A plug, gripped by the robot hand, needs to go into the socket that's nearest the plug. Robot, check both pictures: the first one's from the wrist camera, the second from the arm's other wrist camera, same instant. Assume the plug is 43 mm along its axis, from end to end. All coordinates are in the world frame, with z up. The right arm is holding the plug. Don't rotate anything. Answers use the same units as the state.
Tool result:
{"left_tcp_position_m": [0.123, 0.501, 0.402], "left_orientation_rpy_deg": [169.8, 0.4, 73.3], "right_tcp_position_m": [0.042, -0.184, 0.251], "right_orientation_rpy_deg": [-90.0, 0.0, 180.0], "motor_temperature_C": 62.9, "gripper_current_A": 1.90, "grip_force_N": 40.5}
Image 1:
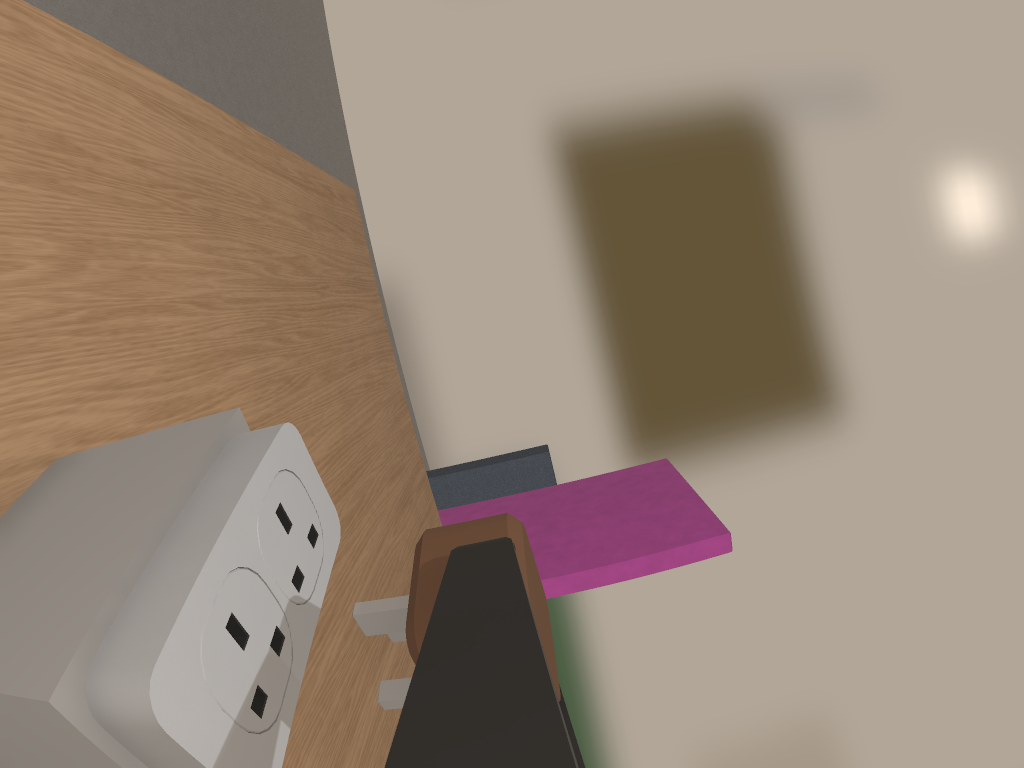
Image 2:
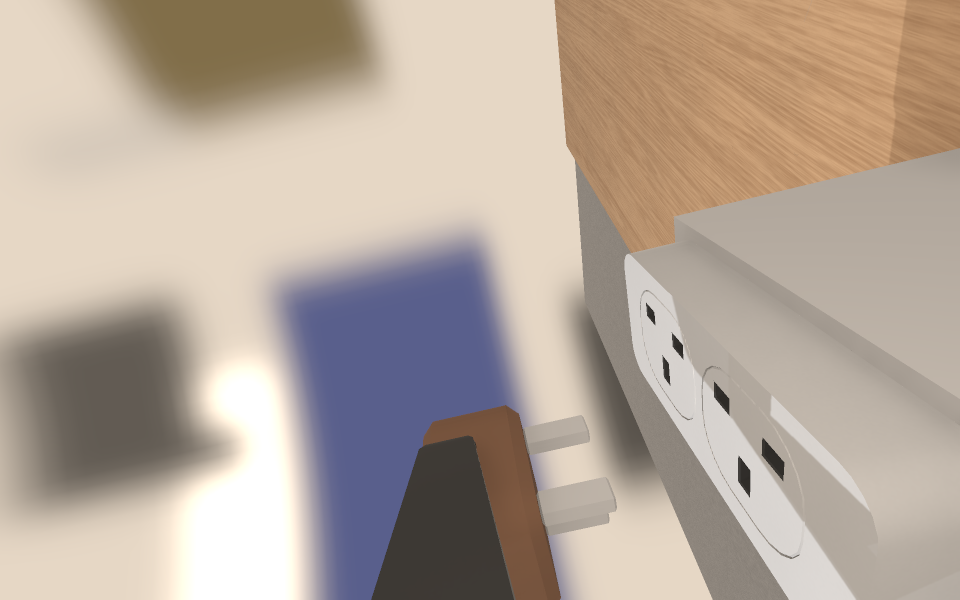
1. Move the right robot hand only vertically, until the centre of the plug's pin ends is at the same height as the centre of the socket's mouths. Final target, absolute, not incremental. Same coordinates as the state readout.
[0.042, -0.184, 0.215]

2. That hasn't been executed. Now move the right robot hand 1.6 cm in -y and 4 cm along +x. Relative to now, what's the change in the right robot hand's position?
[0.040, -0.016, 0.000]

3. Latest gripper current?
1.90 A
